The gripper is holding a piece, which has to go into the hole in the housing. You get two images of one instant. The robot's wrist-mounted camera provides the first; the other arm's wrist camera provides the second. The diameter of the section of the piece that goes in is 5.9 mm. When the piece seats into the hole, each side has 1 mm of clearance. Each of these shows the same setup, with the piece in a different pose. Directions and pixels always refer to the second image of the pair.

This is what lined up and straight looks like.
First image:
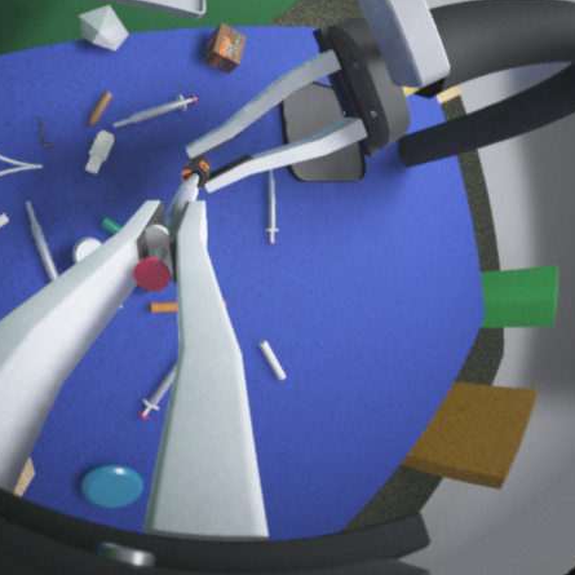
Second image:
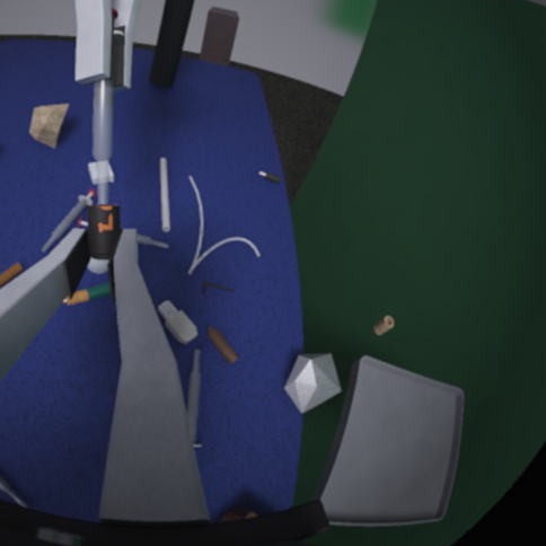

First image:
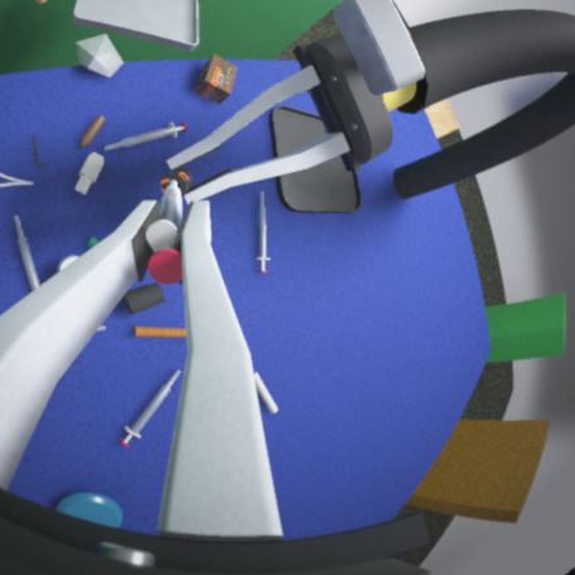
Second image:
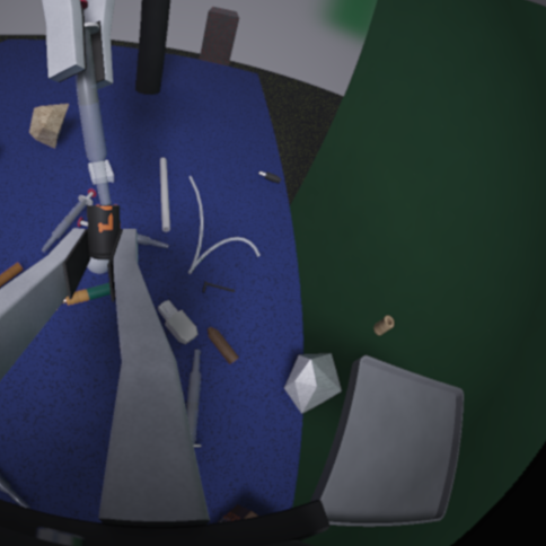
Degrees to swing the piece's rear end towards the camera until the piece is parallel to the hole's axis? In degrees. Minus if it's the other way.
-6

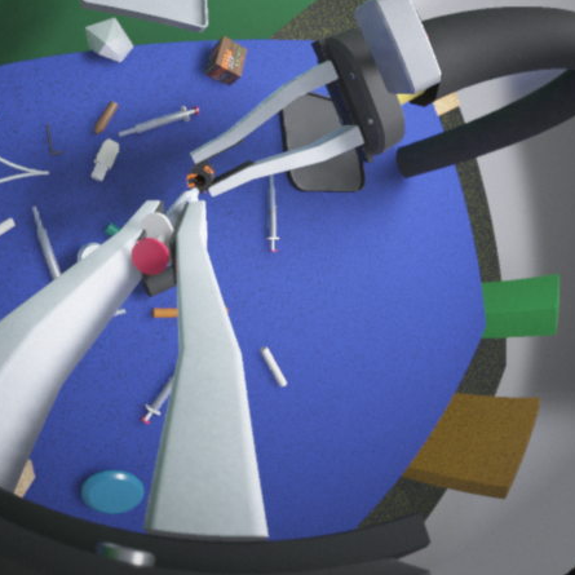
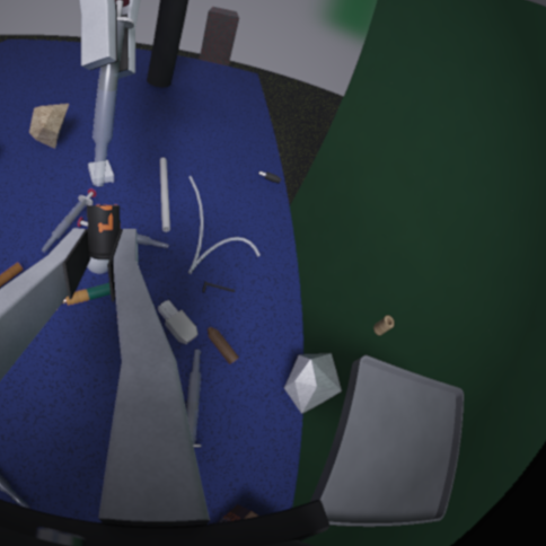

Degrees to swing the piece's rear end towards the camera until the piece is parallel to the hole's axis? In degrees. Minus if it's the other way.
-4

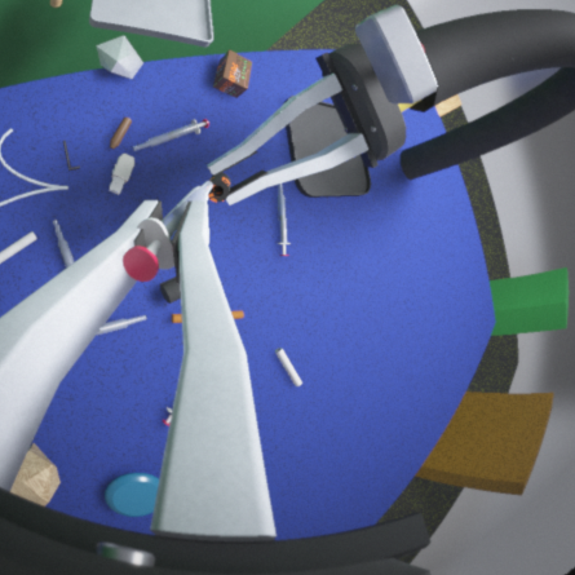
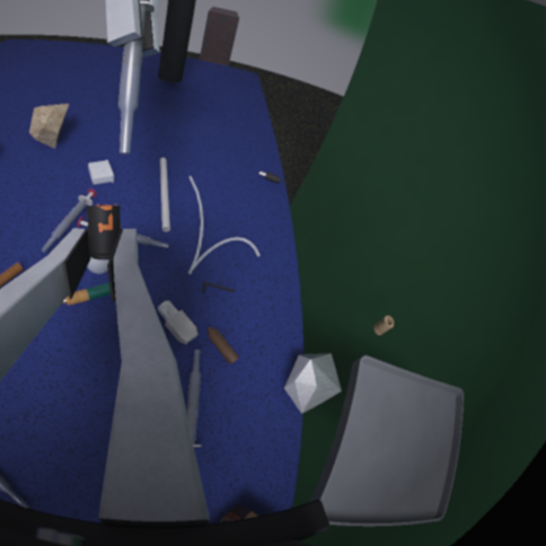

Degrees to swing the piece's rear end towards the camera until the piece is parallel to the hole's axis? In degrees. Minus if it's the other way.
5

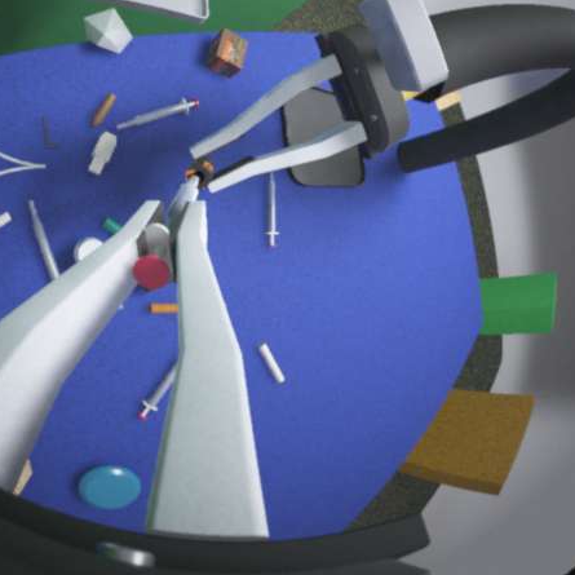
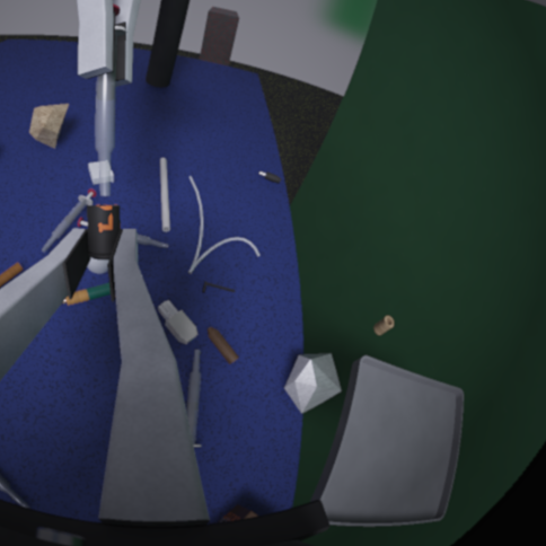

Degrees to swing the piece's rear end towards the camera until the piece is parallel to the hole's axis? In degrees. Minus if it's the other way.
0

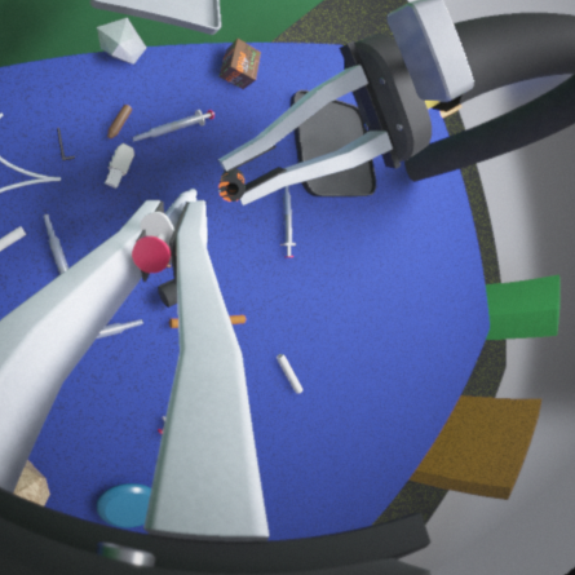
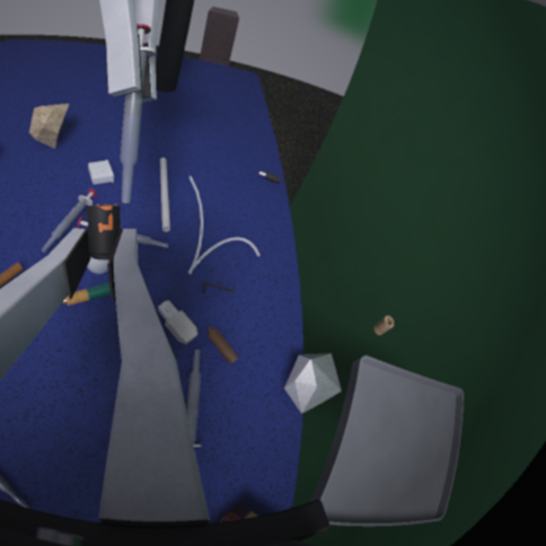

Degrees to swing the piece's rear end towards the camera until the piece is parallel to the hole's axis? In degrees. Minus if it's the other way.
-4
